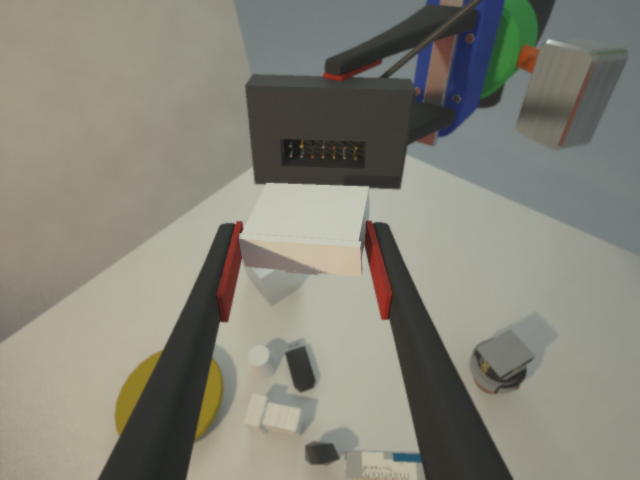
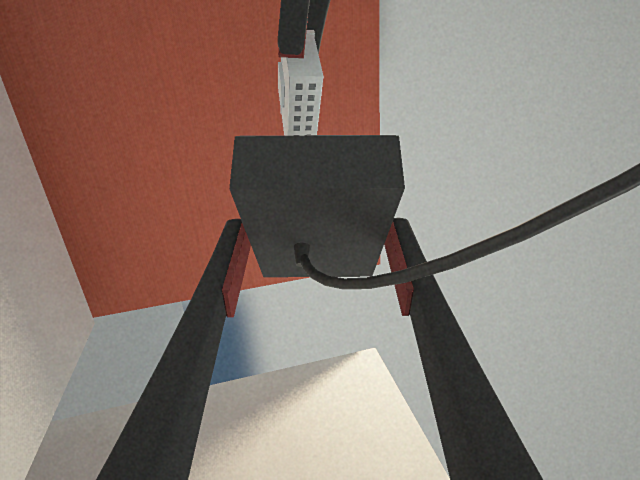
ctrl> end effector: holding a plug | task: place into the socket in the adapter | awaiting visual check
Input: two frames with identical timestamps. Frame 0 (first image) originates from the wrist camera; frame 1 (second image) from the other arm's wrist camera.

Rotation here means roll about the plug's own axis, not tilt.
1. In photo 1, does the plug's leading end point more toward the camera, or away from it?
Away

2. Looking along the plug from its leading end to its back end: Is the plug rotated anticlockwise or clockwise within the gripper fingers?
Clockwise
